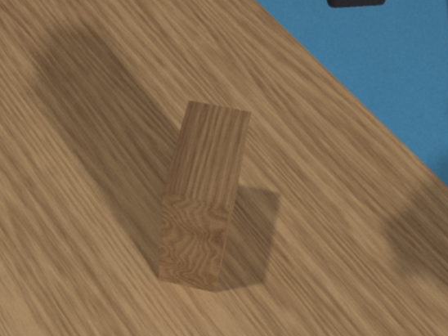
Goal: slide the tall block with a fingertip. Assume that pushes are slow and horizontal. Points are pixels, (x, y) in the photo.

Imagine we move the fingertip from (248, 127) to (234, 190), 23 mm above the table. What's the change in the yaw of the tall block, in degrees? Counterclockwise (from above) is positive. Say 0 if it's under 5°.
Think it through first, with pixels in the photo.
In the photo, it goes mostly down.
The center of mass is at (202, 200). Projected to the push's height, it's at (200, 214).
The push's line passes right of the center of mass.
Pushing down, right of the center of mass, turns it clockwise.
Answer: -38
